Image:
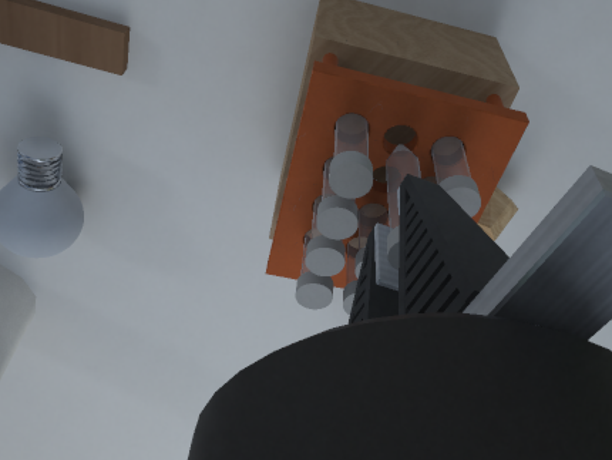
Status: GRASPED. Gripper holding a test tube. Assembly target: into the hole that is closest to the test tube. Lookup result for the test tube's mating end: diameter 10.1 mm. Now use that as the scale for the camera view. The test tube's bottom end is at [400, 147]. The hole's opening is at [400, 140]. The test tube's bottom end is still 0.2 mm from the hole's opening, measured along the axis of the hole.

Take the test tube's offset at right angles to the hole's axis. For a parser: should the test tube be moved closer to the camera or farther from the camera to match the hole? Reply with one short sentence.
It should be moved closer to the camera.
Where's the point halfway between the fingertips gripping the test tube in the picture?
[402, 212]
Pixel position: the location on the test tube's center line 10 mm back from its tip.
[402, 166]
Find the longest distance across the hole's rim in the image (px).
35
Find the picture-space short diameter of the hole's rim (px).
29
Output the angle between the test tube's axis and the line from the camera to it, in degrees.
34
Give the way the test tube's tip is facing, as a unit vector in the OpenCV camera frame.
[0.01, -0.65, 0.76]
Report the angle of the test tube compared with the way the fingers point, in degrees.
0
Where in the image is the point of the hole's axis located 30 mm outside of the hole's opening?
[406, 198]
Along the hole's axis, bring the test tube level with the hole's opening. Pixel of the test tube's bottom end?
[400, 147]
